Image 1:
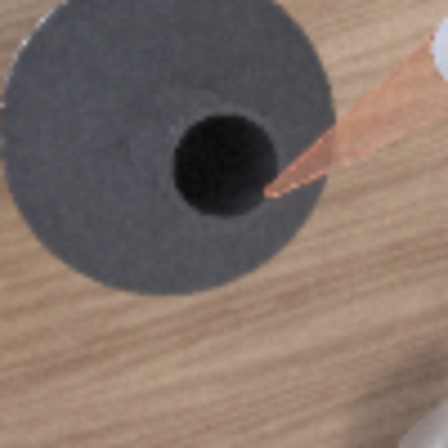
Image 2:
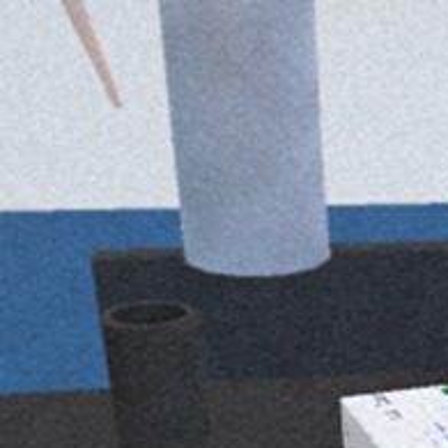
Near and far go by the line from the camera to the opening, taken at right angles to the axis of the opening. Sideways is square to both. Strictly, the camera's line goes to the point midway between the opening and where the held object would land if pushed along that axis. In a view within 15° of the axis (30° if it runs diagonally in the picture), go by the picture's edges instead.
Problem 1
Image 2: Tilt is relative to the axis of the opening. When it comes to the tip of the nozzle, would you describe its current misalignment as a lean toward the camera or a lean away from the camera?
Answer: Away
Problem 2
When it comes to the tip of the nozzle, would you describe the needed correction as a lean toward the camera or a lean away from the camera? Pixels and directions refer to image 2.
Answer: Toward
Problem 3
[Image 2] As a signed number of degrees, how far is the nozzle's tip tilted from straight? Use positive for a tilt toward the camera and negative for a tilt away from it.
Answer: -10.2°
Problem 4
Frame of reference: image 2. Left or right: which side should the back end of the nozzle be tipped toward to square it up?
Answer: Right
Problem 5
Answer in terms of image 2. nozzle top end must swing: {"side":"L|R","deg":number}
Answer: {"side":"R","deg":15.6}
